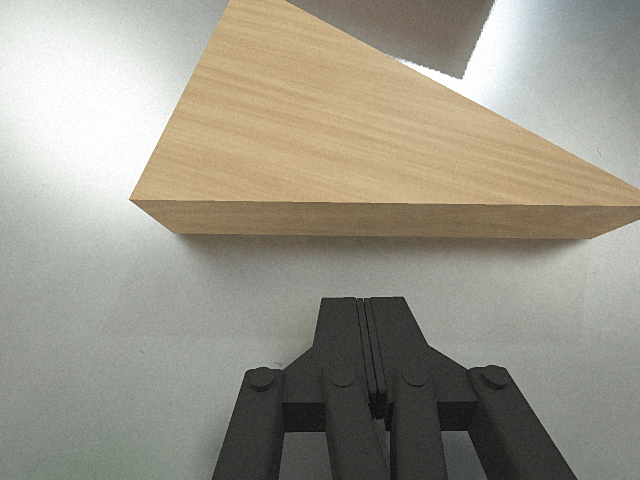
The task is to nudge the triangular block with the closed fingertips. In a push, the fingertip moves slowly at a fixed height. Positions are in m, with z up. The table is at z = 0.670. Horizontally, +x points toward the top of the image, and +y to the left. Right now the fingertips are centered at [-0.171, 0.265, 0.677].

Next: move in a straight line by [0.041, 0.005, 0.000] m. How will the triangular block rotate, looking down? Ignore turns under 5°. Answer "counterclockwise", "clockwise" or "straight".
straight

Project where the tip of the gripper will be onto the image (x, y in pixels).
[338, 170]
